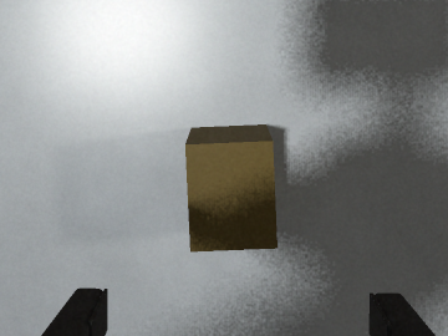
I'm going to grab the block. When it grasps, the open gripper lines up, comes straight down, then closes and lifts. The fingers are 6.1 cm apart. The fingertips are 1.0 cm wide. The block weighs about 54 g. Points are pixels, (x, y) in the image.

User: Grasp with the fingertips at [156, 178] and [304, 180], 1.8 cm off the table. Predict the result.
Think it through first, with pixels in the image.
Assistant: Way in: clear.
The fingers overlap it by 2.8 cm from their tips.
Width at the pads: 3.2 cm
Once gripped, the pads press on it head-on.
Weight: about 54 g
Center of mass: [231, 183], 0.1 cm horizontally from the middle of where it's gripped
The pads can hold that.
Answer: It's held firmly, and lifts cleanly.
